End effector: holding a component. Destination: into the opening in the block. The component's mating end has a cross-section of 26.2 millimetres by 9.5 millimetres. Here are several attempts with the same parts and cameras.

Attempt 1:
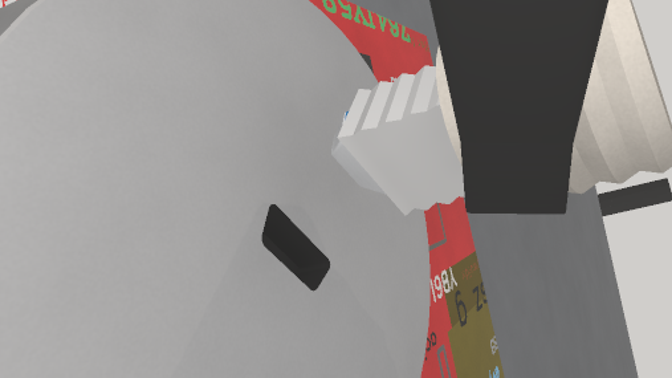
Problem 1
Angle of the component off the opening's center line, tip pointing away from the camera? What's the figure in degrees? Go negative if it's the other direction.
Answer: 3

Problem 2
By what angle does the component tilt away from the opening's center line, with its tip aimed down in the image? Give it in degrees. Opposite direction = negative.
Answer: 1

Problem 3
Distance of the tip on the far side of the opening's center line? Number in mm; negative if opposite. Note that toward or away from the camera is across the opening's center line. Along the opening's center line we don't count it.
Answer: 4.9

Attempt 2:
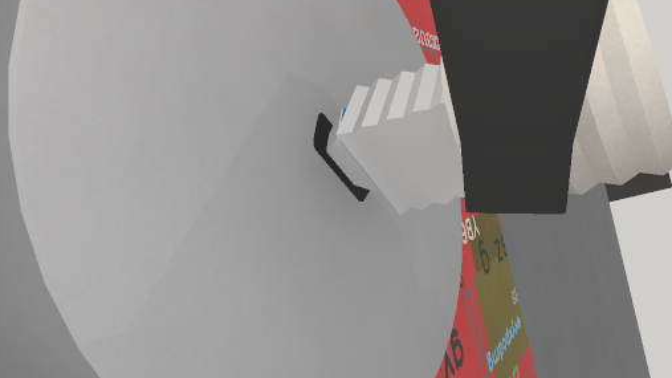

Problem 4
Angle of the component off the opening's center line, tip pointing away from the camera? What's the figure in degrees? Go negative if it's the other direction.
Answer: 0

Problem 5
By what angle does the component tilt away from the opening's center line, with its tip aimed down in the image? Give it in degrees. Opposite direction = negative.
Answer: 0

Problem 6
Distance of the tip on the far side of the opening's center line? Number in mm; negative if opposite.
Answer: 0.0

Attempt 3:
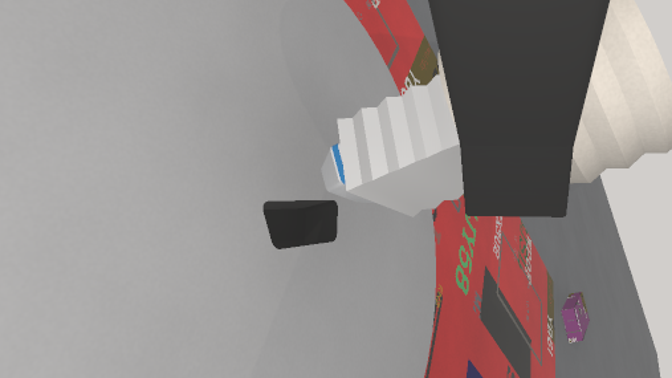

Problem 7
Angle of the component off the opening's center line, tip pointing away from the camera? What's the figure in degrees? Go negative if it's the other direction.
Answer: -4

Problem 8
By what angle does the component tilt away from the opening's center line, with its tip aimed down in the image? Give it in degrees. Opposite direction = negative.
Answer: 7

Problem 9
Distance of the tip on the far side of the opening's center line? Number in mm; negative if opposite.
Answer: 5.3

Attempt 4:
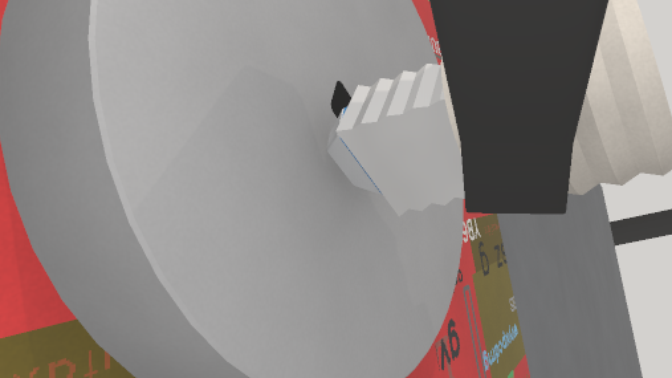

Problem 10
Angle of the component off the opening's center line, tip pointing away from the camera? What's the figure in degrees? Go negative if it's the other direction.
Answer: 0

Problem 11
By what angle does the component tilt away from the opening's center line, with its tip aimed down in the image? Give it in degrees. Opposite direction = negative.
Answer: 1

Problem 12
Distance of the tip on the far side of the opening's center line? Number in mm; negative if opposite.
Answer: -11.5
